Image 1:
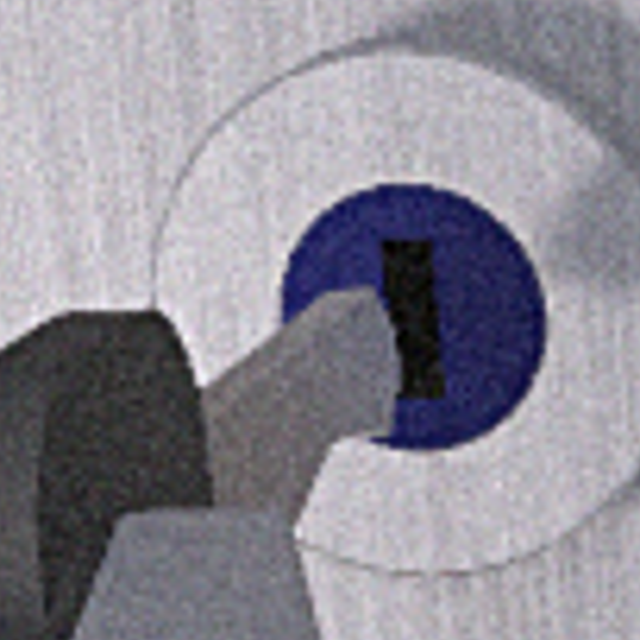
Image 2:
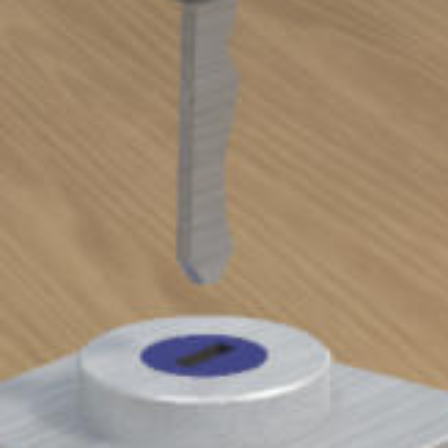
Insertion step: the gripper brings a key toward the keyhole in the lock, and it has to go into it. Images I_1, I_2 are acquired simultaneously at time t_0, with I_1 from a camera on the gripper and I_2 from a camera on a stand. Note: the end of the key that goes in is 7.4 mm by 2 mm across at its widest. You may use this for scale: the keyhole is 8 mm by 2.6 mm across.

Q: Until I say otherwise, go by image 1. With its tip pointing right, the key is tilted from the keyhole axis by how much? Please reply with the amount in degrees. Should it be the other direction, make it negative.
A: 0
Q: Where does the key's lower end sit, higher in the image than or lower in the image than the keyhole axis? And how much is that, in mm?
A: 0 mm
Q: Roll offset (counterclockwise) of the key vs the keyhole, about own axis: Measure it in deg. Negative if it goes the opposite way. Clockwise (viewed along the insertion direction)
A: 0
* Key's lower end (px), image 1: (375, 355)
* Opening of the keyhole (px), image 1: (413, 318)
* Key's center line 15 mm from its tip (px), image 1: (291, 429)
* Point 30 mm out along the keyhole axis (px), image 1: (246, 464)
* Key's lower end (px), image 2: (205, 281)
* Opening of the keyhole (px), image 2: (204, 355)
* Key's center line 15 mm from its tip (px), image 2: (208, 144)
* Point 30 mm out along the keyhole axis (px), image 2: (209, 82)
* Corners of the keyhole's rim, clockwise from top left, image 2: (170, 363), (219, 343), (238, 348), (189, 368)
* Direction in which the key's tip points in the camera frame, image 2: [-0.07, 0.97, 0.22]
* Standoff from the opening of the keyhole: 8 mm
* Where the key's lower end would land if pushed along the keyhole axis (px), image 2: (204, 355)
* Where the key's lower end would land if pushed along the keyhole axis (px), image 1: (415, 321)
